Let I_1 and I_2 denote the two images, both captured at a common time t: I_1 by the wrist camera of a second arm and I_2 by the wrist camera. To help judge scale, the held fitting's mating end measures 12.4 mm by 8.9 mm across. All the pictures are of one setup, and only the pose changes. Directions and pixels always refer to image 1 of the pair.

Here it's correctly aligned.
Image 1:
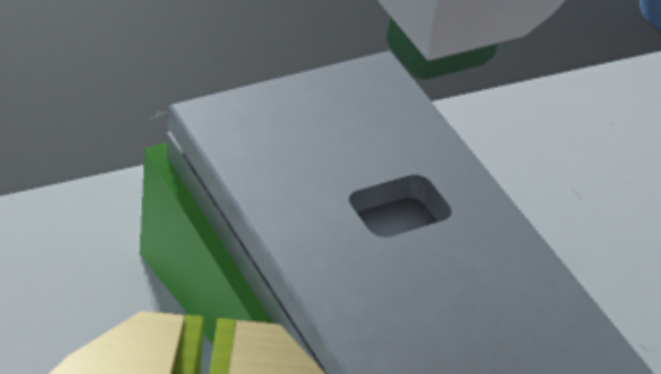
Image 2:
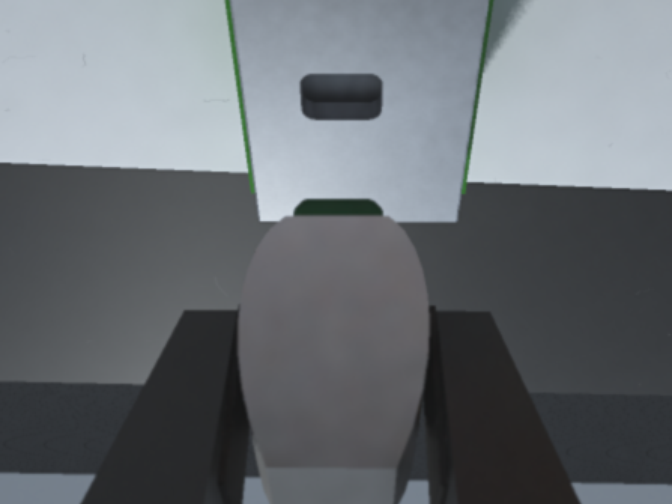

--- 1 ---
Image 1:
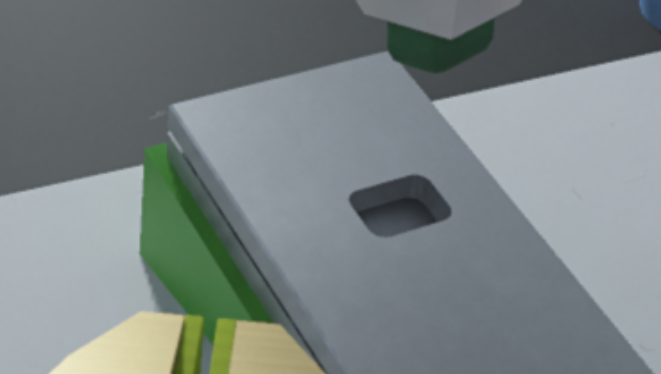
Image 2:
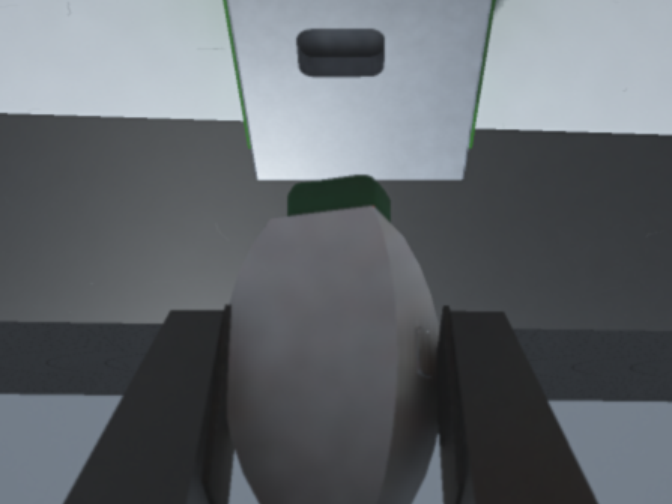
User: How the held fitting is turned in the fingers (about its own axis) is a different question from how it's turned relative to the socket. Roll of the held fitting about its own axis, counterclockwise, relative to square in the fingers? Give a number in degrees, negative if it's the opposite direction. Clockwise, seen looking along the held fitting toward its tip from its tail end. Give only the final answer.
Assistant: 20
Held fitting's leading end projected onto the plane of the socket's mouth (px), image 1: (400, 207)
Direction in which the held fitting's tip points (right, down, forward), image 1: [0.04, 0.78, 0.62]
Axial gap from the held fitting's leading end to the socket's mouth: 26 mm

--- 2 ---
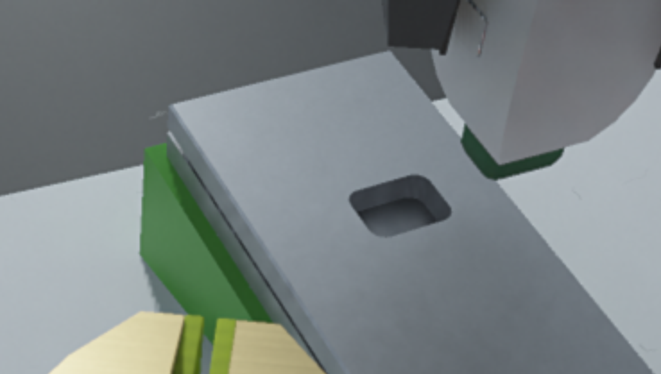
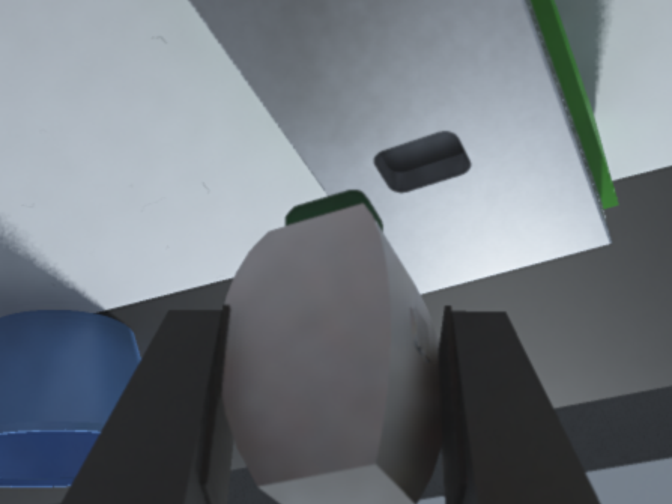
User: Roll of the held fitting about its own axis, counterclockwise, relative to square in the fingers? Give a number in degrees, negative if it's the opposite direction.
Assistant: 22
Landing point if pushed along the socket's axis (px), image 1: (490, 211)
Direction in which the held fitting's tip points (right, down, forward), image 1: [-0.07, 0.62, 0.78]
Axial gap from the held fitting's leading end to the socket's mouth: 11 mm

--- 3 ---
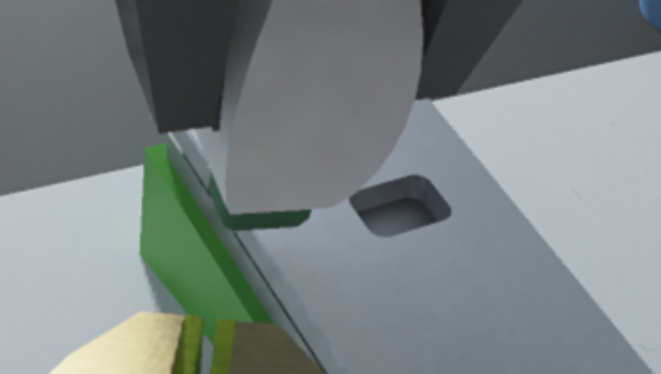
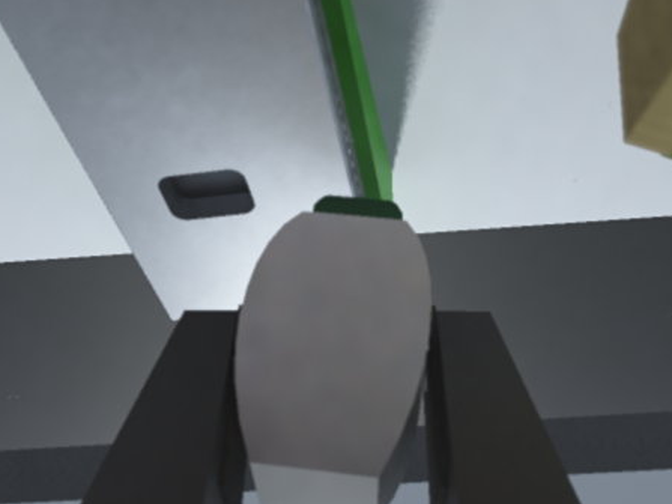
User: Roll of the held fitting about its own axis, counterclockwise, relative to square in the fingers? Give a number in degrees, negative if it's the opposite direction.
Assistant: 0
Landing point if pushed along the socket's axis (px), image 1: (252, 243)
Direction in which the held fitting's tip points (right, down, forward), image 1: [-0.21, 0.62, 0.75]
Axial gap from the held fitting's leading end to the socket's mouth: 7 mm

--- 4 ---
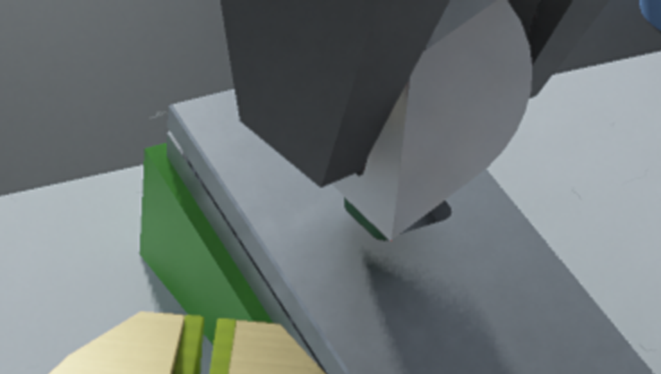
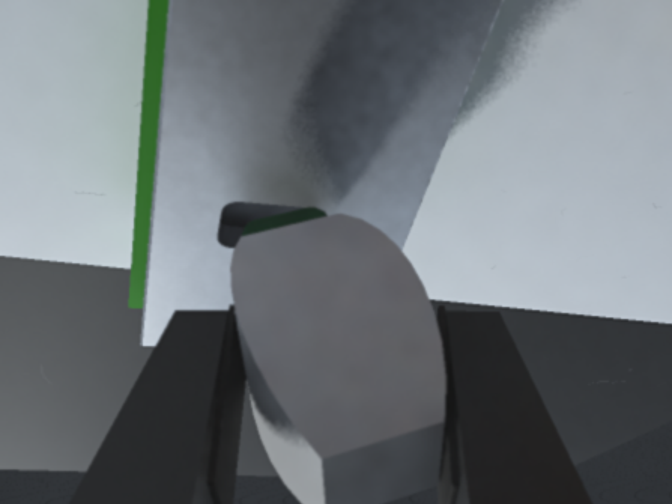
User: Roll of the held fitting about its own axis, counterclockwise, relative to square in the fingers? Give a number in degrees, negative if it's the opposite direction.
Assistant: 1
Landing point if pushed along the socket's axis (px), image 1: (390, 215)
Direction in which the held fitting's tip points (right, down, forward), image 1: [0.02, 0.42, 0.91]
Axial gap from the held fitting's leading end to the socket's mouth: 2 mm

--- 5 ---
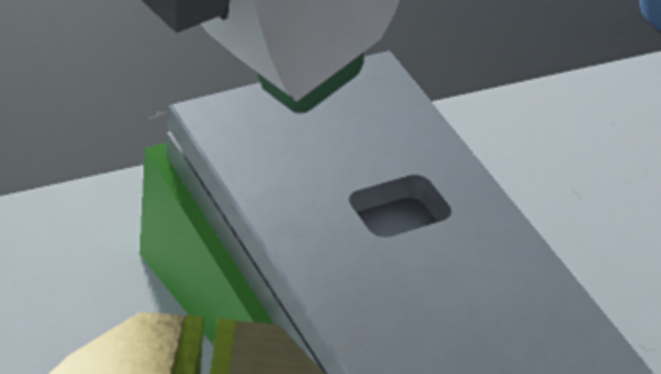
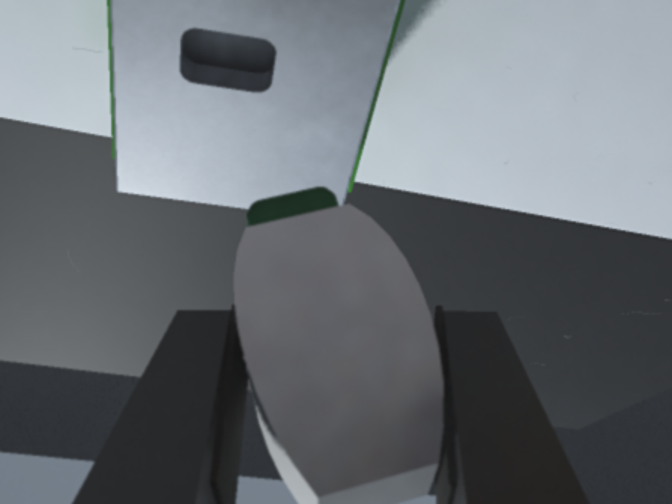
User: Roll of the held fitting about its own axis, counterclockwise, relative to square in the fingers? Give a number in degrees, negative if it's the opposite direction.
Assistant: -1
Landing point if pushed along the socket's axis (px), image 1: (298, 180)
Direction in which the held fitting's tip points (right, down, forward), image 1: [0.21, 0.53, 0.82]
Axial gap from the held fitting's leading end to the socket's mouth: 18 mm
